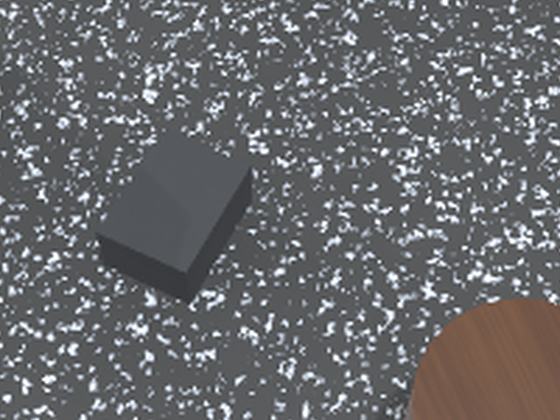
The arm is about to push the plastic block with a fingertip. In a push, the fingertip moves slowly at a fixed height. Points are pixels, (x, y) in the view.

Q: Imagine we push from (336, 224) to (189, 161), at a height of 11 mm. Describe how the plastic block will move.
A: It slides, and turns counterclockwise by about 55° (seen from above).
